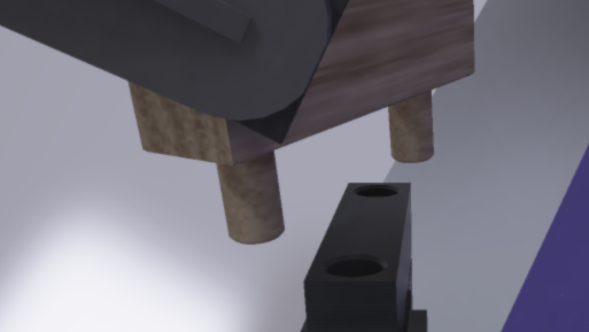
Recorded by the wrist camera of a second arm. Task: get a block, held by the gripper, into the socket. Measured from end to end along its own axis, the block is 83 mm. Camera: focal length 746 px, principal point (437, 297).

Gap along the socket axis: 6.2 mm
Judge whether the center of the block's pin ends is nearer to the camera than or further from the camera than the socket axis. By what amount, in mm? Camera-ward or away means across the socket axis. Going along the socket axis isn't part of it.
2.6 mm nearer
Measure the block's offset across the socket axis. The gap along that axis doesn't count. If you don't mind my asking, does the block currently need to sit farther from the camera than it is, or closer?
farther
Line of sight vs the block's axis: 72°
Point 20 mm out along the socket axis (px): (363, 103)
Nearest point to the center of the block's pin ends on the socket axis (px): (366, 187)
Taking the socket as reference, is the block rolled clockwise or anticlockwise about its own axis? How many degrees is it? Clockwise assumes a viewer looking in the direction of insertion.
30° clockwise
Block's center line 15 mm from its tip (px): (336, 99)
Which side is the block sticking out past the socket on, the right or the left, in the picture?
left
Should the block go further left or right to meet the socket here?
right
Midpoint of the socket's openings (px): (367, 222)
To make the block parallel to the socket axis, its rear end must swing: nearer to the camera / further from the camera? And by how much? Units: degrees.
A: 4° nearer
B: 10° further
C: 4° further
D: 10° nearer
C
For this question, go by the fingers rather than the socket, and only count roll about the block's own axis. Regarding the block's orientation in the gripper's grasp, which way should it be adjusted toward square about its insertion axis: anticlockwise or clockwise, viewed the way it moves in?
Anticlockwise
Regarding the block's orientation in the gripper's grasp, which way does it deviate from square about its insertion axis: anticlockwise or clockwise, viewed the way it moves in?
Clockwise
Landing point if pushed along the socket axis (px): (347, 227)
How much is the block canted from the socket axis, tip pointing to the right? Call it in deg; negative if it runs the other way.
2
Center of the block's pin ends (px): (345, 191)
